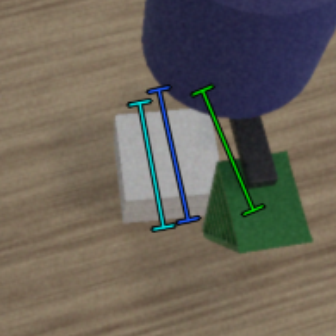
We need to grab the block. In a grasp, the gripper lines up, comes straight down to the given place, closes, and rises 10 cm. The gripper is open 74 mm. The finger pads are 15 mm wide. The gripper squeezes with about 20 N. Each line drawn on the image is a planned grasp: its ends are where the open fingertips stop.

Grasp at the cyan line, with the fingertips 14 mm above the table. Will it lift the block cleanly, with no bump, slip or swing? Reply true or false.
true
